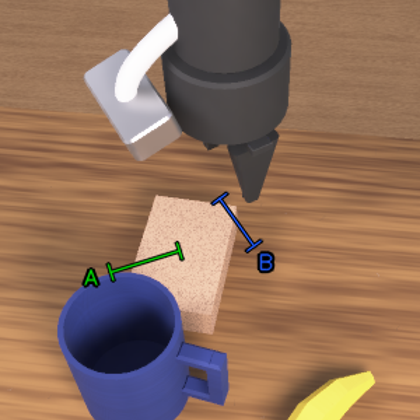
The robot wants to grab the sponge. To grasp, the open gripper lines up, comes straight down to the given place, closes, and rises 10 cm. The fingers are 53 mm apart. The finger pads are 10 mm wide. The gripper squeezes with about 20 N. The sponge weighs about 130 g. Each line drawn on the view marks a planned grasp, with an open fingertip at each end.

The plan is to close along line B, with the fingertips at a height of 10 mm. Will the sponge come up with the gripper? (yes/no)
no
